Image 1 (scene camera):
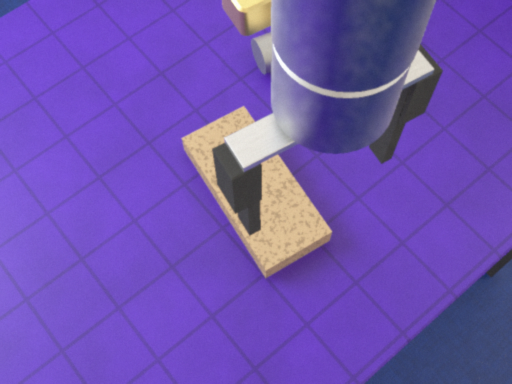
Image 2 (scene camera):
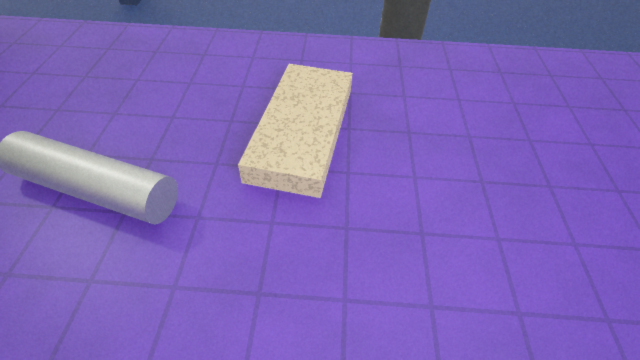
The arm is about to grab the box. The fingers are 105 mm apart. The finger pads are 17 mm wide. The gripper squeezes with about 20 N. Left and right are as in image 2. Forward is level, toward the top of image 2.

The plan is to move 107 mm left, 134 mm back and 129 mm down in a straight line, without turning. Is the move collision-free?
No.
